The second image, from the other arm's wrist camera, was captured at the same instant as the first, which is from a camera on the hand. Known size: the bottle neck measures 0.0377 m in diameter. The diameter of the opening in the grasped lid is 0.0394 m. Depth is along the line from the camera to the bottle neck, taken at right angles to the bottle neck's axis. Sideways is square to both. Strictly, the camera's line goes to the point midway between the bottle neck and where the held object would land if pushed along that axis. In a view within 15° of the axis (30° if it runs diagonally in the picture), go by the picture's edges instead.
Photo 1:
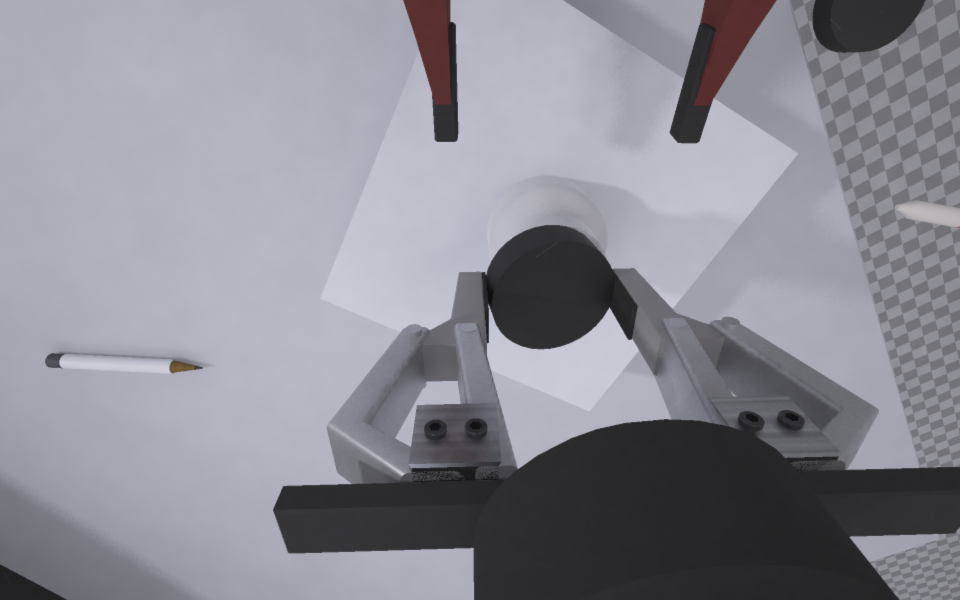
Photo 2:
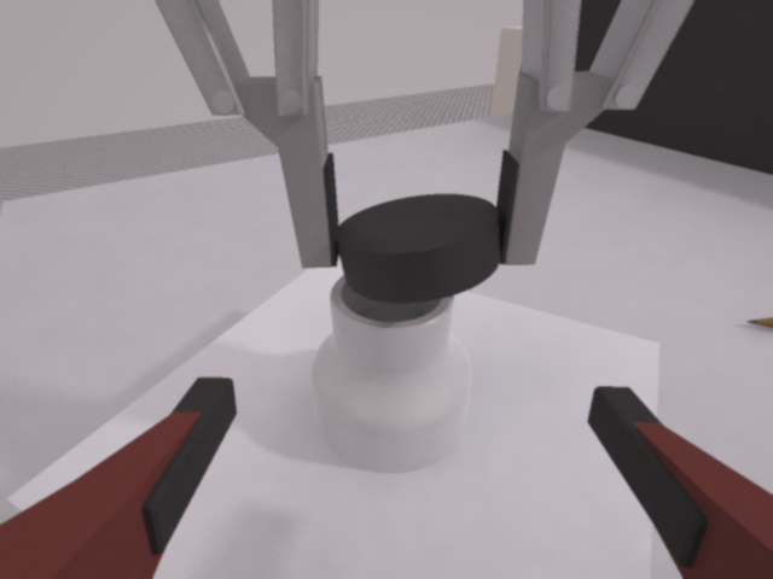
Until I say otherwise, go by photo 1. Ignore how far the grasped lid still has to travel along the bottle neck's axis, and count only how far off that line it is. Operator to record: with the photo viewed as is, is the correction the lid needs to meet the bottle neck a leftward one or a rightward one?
Rightward

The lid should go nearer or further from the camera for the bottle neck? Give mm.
Further, 5 mm.

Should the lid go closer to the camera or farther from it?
Farther

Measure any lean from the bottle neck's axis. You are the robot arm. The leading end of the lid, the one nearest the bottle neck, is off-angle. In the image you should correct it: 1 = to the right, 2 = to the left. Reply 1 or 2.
1

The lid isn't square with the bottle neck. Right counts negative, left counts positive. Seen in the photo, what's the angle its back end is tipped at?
-6°

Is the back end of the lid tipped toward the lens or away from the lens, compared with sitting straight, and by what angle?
Away from the lens, 9°

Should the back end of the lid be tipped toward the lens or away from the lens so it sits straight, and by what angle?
Toward the lens, 9°
